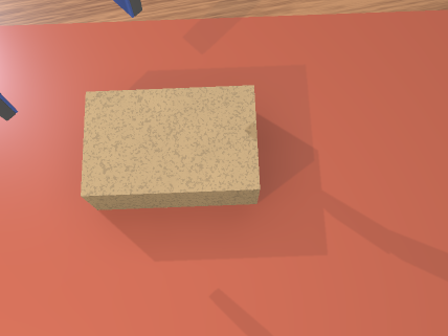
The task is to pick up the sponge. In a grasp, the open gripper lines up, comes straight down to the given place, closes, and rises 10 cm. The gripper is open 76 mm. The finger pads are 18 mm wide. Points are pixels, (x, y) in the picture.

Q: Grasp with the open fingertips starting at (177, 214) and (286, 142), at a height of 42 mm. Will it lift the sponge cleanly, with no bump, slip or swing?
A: No
